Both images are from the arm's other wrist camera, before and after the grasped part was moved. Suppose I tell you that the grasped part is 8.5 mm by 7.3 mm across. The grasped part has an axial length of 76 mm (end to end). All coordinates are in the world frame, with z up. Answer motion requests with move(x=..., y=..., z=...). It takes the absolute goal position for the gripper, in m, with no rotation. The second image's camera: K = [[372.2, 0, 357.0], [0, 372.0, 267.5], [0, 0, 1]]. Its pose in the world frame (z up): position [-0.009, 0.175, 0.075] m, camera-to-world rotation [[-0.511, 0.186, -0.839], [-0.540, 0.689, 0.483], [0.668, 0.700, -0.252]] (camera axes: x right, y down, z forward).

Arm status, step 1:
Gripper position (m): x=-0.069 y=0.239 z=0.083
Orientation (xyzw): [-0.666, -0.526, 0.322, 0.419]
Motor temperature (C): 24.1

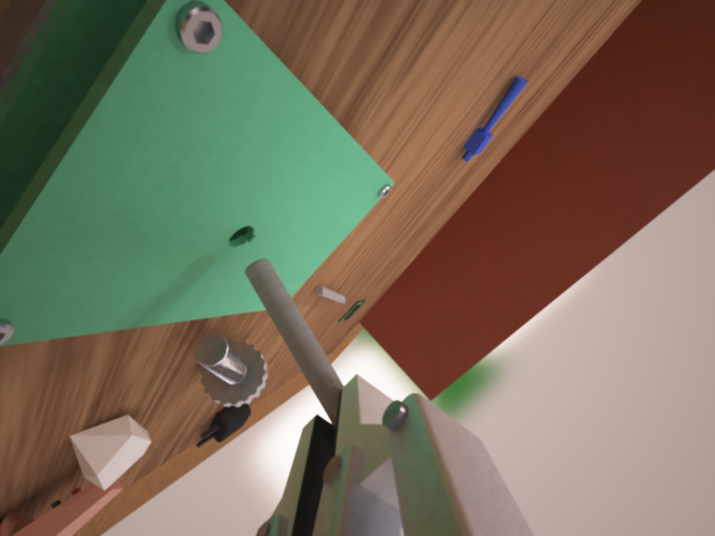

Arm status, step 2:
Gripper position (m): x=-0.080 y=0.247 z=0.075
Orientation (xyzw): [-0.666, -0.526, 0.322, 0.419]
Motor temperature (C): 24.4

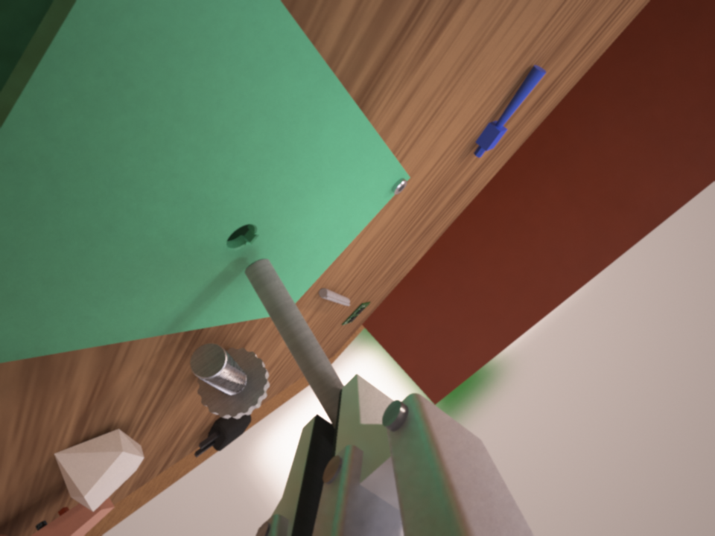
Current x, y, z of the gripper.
x=-0.080 y=0.247 z=0.075
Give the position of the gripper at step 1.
x=-0.069 y=0.239 z=0.083
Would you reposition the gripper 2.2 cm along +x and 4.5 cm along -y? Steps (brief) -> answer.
Now at x=-0.080 y=0.247 z=0.075
Move by x=0.022 y=-0.045 z=0.000
x: -0.080 + 0.022 = -0.058
y: 0.247 - 0.045 = 0.202
z: 0.075 + 0.000 = 0.075
Final answer: move(x=-0.058, y=0.202, z=0.075)
